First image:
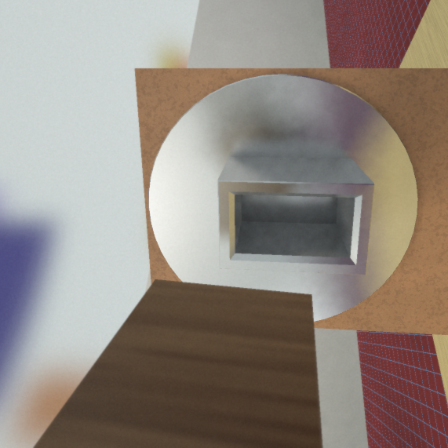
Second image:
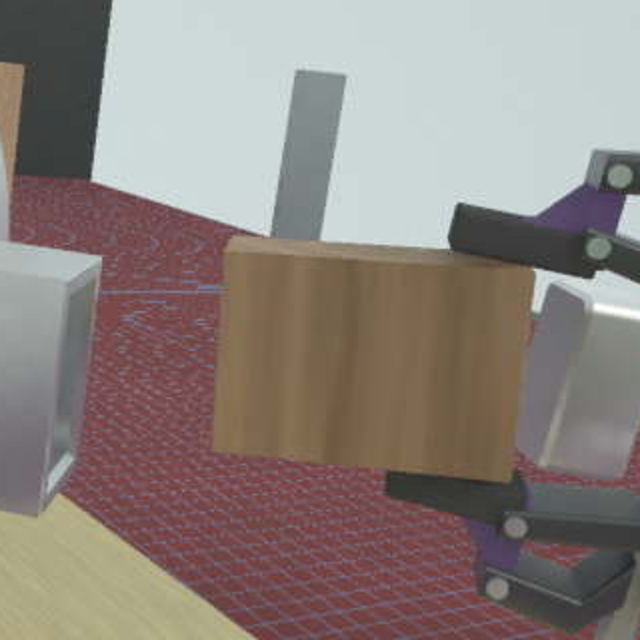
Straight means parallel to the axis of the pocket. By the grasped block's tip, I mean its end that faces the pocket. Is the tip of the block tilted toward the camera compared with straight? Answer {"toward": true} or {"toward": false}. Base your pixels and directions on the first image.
{"toward": false}
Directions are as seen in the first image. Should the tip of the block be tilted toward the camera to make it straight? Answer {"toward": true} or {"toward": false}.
{"toward": true}
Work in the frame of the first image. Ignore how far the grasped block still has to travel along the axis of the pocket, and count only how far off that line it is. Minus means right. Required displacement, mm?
-20.2 mm
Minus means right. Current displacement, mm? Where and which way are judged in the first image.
20.2 mm
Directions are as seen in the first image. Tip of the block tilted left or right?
Right
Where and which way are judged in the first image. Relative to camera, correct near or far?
Near
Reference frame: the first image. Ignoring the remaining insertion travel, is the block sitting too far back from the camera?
Yes.
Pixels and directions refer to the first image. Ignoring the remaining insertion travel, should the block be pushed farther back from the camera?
No.
